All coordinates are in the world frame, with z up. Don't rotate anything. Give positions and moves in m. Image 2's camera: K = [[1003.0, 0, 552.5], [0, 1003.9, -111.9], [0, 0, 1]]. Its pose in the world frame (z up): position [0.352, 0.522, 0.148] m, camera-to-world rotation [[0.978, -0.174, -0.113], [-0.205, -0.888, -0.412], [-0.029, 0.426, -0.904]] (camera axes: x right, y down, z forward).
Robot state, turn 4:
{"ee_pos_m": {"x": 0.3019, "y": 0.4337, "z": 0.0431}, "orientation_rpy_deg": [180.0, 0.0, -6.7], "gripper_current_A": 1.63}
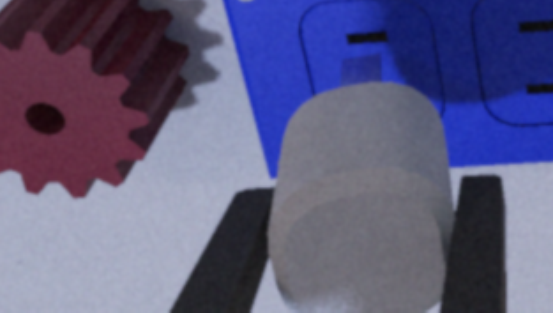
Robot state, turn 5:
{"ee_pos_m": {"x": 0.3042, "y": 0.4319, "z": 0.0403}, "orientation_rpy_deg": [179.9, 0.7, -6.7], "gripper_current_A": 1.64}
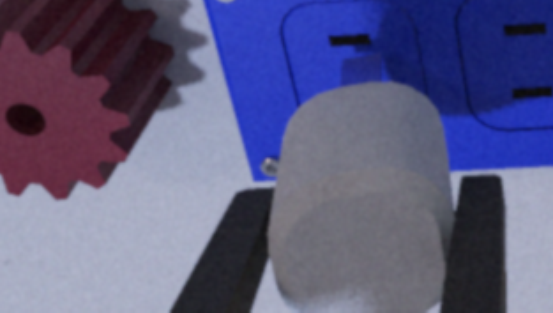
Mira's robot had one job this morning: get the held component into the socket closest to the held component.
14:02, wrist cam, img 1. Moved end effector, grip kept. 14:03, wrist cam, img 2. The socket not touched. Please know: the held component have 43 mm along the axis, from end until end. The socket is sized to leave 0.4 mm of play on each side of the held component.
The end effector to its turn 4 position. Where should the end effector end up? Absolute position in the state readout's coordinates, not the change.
{"x": 0.3019, "y": 0.4337, "z": 0.0431}

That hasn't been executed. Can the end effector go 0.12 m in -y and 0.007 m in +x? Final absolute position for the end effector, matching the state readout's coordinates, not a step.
{"x": 0.3112, "y": 0.3119, "z": 0.0403}
